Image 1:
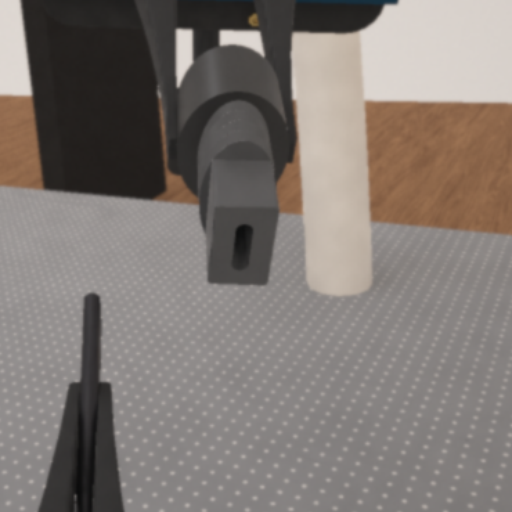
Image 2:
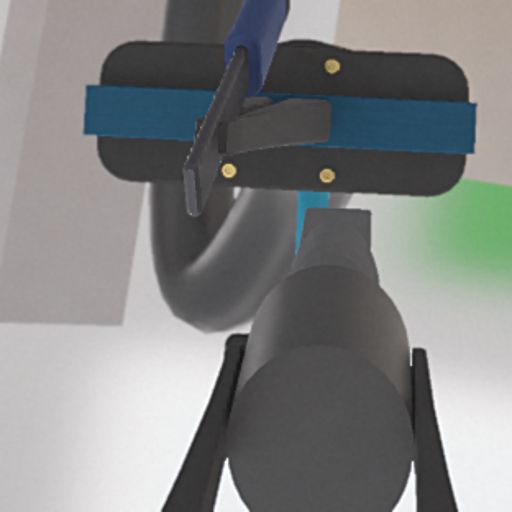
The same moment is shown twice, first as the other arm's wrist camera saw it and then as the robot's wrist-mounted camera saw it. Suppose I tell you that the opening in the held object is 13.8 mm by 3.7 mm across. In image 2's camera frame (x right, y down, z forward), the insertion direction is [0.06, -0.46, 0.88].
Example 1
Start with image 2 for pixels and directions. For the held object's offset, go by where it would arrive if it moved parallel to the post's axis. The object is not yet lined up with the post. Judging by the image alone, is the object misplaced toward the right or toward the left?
Toward the right
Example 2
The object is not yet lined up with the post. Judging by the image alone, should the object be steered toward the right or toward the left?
Toward the left
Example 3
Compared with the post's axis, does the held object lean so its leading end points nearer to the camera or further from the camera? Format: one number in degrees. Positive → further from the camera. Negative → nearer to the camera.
10
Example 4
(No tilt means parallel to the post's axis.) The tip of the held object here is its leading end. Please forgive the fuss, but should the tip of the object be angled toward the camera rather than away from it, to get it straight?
Yes
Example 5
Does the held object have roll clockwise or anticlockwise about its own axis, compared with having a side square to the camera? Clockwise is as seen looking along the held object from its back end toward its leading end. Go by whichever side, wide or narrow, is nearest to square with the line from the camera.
anticlockwise
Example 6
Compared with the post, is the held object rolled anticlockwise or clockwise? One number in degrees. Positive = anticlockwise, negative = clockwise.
0
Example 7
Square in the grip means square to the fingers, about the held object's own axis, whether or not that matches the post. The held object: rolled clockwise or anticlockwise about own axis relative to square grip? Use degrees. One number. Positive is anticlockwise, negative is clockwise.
0
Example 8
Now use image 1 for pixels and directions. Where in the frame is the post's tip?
[93, 307]
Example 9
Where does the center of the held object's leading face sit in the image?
[242, 247]
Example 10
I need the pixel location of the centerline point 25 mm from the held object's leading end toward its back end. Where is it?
[234, 174]
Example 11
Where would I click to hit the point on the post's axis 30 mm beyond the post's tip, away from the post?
[96, 199]
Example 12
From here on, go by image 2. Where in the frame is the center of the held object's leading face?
[338, 259]
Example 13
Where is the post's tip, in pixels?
[191, 192]
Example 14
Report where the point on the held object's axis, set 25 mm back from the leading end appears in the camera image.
[331, 330]
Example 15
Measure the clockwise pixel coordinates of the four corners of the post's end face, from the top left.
[185, 169], [193, 169], [197, 214], [189, 214]
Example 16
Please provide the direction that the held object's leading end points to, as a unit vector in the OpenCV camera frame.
[0.00, -0.31, 0.95]
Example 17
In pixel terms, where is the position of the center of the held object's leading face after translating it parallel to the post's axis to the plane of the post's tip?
[342, 229]
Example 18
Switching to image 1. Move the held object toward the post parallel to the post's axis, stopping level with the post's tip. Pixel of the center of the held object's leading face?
[247, 286]
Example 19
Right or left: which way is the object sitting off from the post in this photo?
right
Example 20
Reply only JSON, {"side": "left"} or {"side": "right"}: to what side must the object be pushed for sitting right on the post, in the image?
{"side": "left"}
